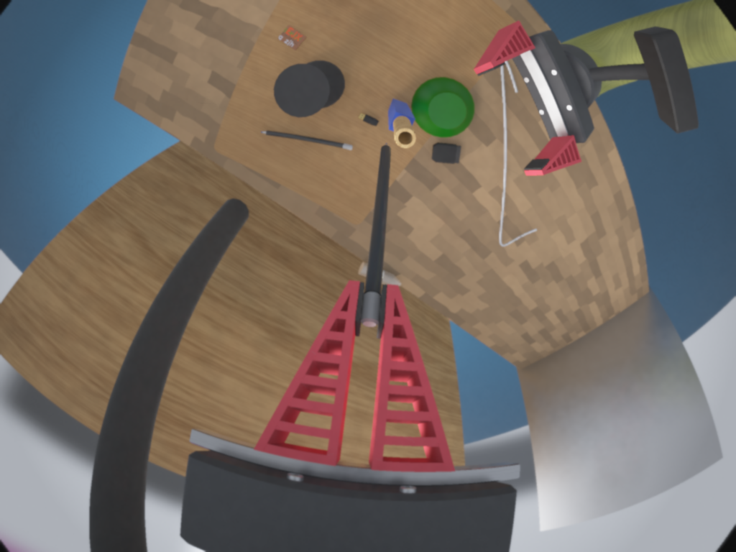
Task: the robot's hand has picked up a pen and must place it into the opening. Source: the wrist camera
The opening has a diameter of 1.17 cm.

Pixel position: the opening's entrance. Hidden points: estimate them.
(405, 138)
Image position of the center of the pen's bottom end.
(386, 143)
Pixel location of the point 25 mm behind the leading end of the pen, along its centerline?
(384, 161)
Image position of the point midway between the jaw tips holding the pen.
(372, 293)
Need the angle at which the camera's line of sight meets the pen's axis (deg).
30
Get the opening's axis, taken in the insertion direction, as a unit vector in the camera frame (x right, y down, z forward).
[0.07, -0.69, 0.72]
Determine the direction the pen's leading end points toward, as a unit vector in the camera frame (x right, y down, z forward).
[0.10, -0.84, 0.53]
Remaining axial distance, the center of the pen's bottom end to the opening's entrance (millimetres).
Can't tell exactly at this size: roughly 15 to 39 mm. A closer look would help.
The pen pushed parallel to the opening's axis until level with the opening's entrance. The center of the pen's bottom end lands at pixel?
(386, 137)
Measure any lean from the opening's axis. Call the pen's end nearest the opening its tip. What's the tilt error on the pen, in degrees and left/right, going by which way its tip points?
2° right
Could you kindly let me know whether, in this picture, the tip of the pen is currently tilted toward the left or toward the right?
The tip is tilted toward the right.
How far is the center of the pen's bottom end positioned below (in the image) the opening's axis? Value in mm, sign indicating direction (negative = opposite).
0
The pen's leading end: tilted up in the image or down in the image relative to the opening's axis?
up
